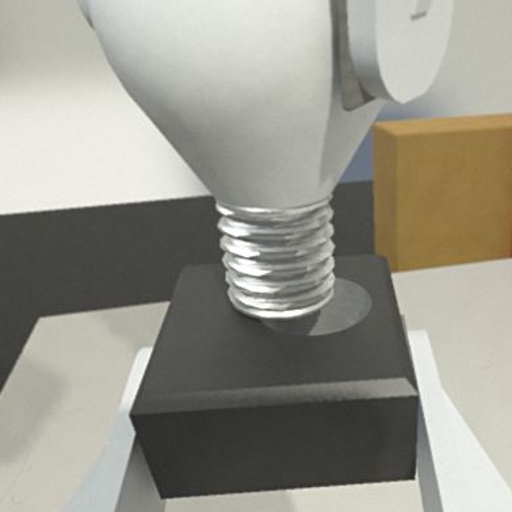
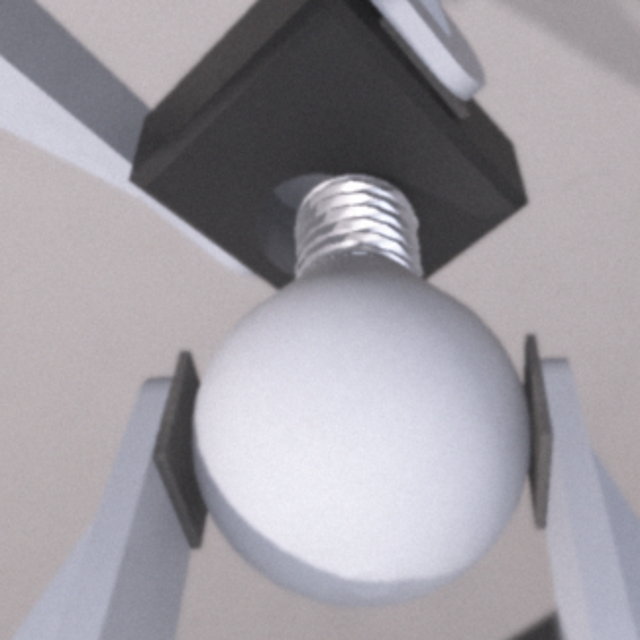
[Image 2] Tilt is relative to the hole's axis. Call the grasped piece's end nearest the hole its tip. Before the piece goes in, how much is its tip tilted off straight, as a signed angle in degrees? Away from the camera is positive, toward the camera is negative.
-3.1°
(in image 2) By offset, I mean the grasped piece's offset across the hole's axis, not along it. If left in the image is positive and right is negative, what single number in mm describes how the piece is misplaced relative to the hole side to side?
-5 mm
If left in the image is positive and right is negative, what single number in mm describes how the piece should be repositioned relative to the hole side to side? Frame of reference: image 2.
+5 mm
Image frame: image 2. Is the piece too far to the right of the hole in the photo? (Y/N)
Y
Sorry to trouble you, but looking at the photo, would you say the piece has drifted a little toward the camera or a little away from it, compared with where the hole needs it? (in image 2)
toward
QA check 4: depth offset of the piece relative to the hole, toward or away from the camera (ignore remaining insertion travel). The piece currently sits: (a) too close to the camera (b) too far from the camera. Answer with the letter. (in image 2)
a
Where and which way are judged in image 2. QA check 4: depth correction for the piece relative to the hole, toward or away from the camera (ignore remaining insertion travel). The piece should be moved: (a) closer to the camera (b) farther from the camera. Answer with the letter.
b
